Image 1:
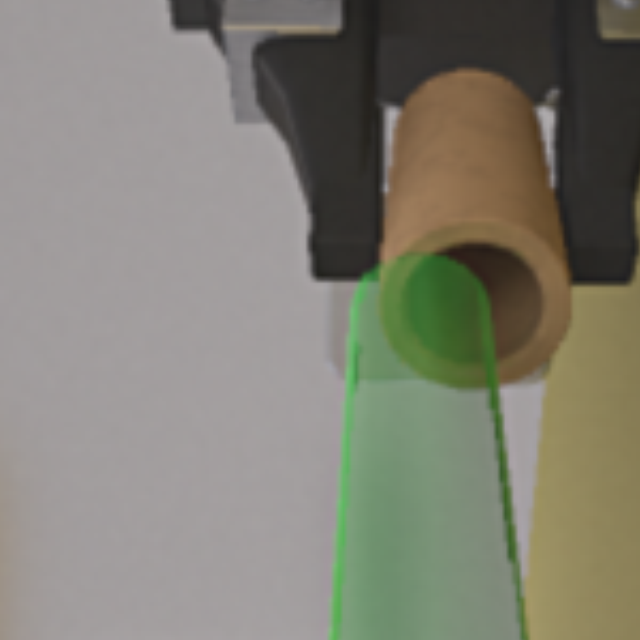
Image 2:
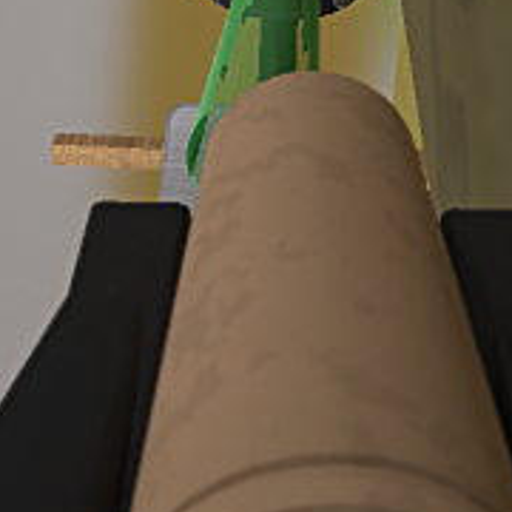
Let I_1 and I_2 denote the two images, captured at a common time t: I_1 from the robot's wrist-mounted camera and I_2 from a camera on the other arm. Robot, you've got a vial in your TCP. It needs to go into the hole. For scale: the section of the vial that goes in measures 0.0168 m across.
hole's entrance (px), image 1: (475, 308)
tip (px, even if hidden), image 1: (420, 312)
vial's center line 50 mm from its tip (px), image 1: (427, 584)
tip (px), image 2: (253, 163)
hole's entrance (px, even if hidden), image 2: (311, 169)
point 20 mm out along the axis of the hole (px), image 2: (308, 99)
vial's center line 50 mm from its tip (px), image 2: (272, 27)
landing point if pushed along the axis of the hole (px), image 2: (251, 188)
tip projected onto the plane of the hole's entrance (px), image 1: (420, 290)
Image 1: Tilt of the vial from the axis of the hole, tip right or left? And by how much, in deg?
left, 1.4 degrees
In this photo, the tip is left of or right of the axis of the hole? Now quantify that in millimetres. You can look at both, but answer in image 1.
left, 6.7 mm
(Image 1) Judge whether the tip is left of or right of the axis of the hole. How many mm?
left, 6.7 mm
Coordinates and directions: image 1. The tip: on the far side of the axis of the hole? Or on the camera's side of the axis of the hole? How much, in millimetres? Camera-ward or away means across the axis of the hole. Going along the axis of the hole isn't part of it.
camera's side, 2.7 mm
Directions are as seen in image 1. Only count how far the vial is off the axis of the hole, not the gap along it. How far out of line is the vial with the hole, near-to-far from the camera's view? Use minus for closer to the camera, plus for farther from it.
-2.7 mm
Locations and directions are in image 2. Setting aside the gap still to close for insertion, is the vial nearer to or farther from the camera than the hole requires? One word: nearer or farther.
farther
